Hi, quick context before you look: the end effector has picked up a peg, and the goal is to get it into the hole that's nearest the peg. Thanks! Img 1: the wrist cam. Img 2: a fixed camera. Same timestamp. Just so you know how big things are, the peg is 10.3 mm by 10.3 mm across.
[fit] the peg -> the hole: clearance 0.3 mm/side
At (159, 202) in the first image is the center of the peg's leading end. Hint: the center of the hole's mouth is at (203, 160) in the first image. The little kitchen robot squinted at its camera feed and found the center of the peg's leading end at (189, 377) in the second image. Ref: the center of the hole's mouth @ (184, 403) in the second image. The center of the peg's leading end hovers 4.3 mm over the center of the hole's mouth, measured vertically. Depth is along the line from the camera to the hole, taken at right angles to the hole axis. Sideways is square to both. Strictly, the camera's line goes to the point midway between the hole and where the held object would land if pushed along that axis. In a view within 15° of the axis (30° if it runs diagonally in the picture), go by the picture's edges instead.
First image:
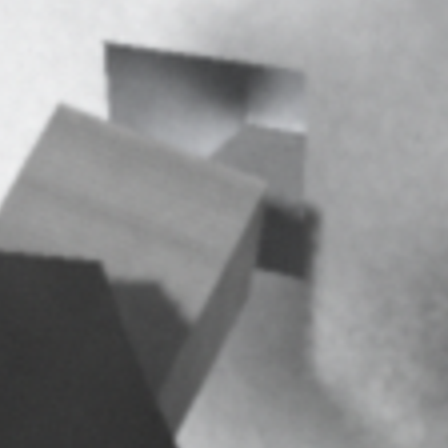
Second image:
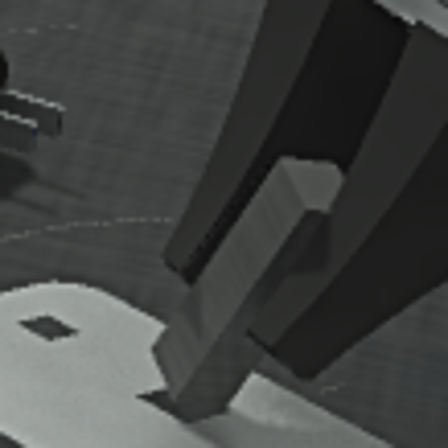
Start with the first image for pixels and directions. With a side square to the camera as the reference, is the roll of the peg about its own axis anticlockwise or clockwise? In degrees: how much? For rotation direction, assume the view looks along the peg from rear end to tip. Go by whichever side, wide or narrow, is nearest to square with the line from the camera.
Anticlockwise, 13°

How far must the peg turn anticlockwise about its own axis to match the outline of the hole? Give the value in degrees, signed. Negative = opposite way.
18

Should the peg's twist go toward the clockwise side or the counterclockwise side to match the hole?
counterclockwise

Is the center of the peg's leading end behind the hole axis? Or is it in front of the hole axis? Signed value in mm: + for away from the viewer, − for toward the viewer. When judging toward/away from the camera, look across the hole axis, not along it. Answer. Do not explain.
0.1

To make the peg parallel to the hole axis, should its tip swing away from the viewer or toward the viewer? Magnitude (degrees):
Away, 19°

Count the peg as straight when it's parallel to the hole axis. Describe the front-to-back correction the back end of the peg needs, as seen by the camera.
Leaning toward the camera

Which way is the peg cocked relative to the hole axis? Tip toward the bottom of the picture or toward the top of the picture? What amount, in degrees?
Up, 18°

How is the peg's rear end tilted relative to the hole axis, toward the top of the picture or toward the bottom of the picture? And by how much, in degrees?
Down, 18°

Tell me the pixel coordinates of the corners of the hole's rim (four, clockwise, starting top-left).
(102, 40), (306, 71), (303, 279), (116, 237)

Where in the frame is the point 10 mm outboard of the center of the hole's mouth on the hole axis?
(95, 255)

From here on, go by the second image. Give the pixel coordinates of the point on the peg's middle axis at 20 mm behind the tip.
(249, 290)

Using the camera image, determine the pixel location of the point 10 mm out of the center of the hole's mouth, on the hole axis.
(194, 343)

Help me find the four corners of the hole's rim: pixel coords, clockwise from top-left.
(135, 395), (182, 382), (233, 411), (186, 424)

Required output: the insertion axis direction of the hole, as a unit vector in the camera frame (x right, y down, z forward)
[-0.12, 0.98, 0.18]

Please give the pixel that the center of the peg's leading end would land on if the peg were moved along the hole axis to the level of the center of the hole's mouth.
(185, 403)

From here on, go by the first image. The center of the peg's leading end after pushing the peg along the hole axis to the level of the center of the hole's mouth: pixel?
(203, 162)

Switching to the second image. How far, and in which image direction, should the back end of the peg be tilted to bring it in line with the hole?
20° to the left

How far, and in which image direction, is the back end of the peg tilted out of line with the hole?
20° to the right
